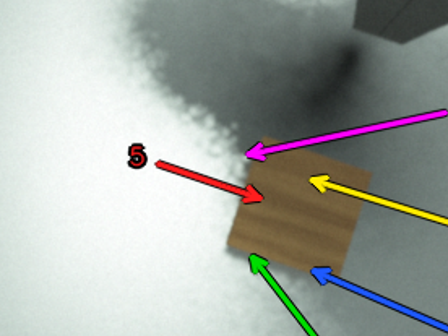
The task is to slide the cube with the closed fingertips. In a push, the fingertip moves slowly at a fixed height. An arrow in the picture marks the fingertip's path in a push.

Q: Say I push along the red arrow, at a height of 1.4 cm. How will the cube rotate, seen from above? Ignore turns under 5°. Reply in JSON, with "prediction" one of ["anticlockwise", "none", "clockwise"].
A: {"prediction": "none"}
